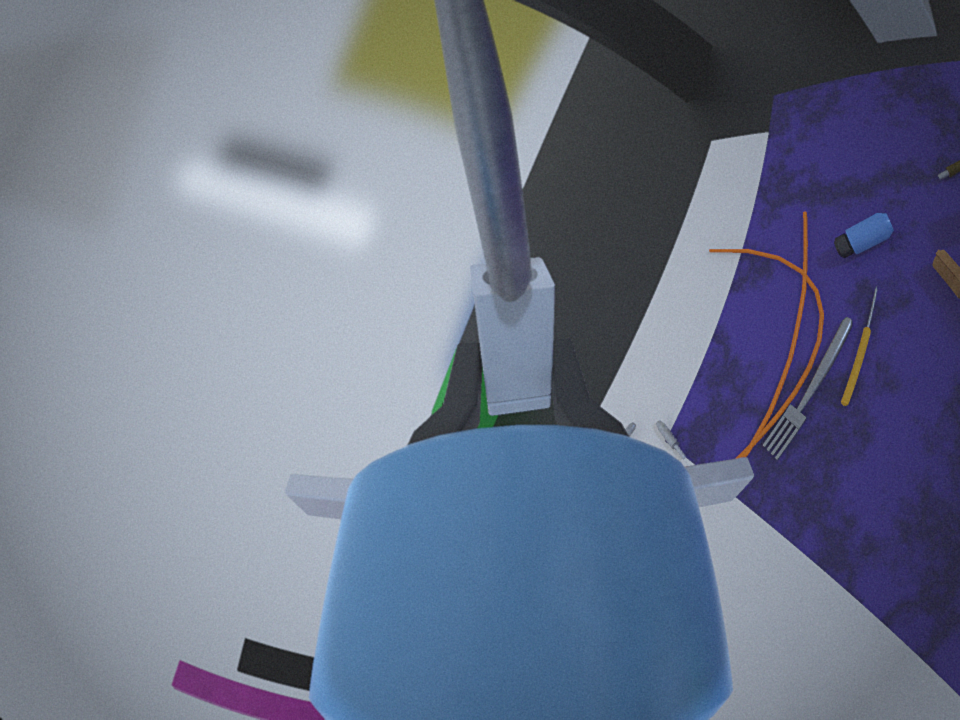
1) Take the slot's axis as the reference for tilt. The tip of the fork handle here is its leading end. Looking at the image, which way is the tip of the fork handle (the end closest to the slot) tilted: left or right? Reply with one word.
right
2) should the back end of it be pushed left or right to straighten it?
right
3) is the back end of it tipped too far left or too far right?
left
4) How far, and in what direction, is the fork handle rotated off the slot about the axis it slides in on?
36.2 degrees counterclockwise
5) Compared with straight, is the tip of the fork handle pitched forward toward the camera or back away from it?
The tip is pitched back away from the camera.
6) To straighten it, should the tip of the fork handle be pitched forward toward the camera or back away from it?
The tip should be pitched forward toward the camera.
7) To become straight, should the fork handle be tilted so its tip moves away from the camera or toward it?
It should be tilted so its tip moves toward the camera.
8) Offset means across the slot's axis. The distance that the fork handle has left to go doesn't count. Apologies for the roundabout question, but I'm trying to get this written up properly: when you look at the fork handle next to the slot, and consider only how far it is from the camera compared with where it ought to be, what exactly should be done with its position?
Move it farther from the camera
